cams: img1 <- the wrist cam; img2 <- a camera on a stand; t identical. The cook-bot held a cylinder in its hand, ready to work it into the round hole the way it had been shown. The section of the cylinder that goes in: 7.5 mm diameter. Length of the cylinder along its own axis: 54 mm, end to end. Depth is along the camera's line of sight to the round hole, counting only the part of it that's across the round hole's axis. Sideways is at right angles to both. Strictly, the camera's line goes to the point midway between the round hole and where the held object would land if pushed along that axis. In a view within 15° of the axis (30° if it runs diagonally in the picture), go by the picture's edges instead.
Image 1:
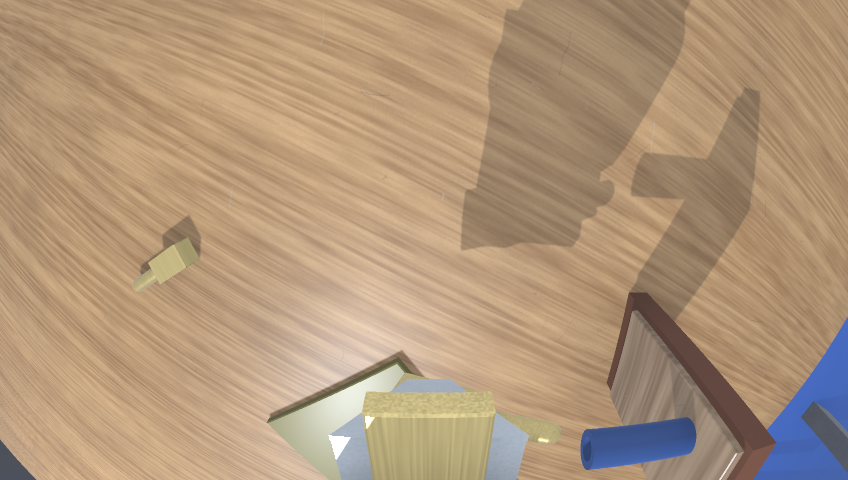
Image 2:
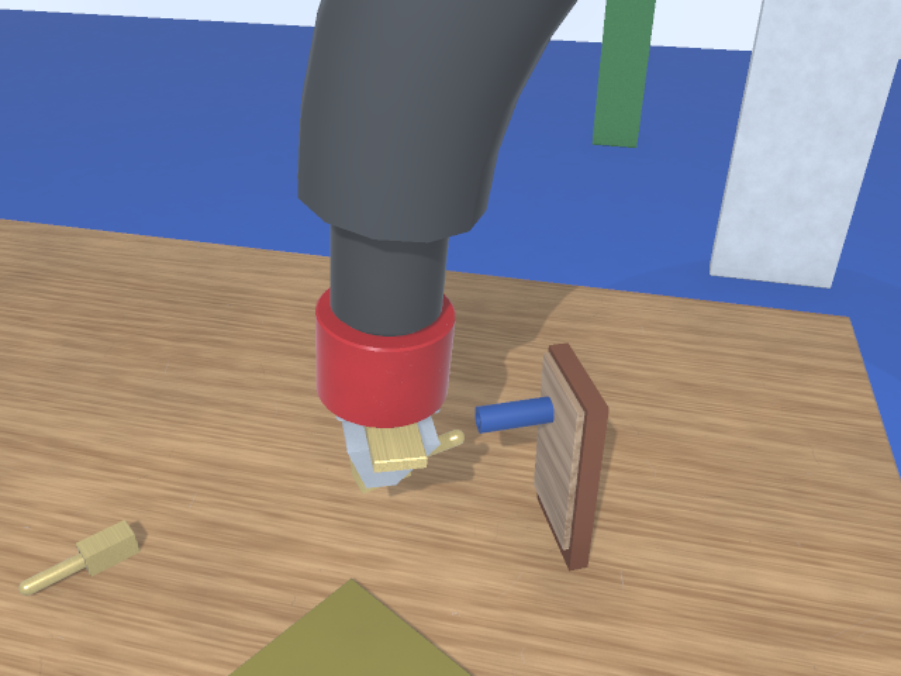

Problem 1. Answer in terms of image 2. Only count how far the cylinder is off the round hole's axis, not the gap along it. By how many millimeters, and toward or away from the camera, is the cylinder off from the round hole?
4.5 mm away from the camera.

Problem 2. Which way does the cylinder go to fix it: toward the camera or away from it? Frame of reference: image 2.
Toward the camera, 4.5 mm.

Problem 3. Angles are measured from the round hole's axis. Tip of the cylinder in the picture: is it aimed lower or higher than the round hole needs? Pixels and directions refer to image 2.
higher

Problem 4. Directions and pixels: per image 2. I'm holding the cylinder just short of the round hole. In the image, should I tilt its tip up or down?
Down

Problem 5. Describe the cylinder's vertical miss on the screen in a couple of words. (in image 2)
Too far down

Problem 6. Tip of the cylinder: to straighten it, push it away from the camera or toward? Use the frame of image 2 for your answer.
Away
